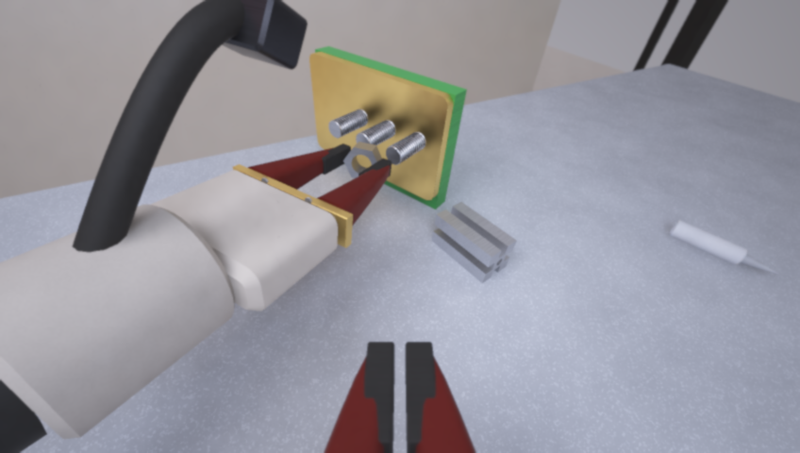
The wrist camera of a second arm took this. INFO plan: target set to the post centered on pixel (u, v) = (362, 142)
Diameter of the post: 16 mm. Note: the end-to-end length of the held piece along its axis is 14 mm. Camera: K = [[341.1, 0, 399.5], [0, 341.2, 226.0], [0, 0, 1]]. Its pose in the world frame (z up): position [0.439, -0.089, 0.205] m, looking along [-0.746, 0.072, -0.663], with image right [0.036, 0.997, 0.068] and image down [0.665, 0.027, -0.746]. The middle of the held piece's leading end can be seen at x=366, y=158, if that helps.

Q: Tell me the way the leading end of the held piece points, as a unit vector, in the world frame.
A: [-0.96, 0.24, -0.14]

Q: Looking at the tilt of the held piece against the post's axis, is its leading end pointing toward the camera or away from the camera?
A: Away

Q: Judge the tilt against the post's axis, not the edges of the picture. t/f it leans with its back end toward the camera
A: true

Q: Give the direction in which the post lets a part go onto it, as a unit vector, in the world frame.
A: [-0.78, 0.63, 0.00]

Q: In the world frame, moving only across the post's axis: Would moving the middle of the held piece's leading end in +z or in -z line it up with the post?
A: +z

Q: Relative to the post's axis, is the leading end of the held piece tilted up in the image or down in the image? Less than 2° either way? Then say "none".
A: Up

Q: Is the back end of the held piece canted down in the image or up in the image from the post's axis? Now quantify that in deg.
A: Down, 10°

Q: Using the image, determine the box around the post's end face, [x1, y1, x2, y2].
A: [355, 133, 369, 150]

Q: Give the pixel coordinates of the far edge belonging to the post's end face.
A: x=357, y=145

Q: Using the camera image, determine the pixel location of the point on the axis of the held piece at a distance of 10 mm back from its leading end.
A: x=362, y=162

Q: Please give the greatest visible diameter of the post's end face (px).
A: 18 px

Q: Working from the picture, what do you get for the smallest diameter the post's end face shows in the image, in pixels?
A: 12 px

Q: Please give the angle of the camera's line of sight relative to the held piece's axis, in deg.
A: 27°

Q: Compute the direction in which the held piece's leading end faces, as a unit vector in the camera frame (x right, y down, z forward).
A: [0.19, -0.53, 0.83]

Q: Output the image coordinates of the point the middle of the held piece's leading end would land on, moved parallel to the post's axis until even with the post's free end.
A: x=371, y=155

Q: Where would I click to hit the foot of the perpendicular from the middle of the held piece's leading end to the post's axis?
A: x=356, y=145

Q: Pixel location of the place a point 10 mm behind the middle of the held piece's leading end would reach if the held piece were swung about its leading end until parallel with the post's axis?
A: x=357, y=163
